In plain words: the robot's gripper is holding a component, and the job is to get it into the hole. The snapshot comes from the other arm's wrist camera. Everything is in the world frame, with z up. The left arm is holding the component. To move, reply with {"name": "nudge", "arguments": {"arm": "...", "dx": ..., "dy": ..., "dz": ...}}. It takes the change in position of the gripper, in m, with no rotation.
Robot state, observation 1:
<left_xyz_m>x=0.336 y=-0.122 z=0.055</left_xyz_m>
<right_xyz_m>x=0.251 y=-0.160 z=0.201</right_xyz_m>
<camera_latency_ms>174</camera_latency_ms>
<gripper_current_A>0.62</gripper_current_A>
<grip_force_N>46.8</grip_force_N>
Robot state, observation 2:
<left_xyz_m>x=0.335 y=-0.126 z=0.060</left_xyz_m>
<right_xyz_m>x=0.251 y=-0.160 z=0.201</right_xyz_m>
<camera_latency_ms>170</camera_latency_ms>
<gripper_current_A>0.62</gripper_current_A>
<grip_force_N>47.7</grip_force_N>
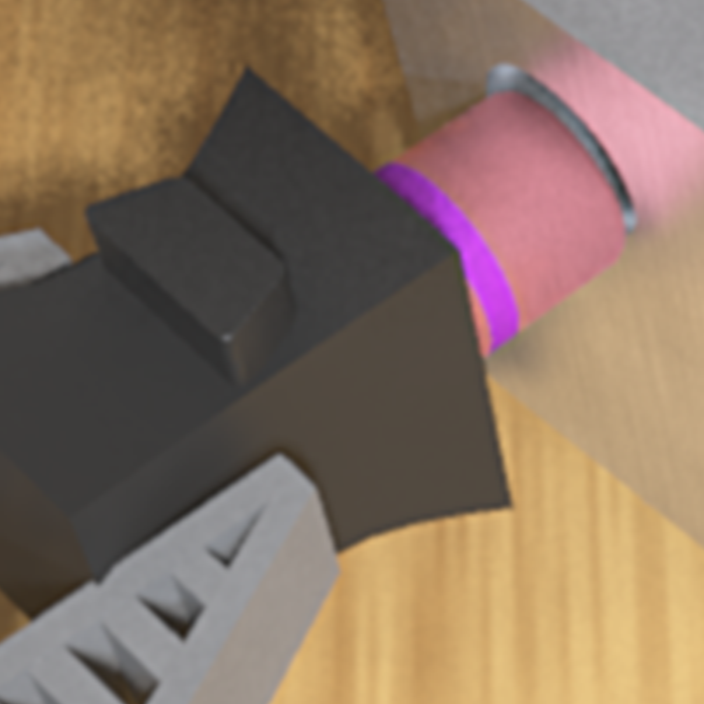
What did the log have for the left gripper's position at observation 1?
x=0.336 y=-0.122 z=0.055
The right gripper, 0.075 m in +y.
{"name": "nudge", "arguments": {"arm": "right", "dx": 0.000, "dy": 0.075, "dz": 0.000}}
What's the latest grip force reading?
47.7 N
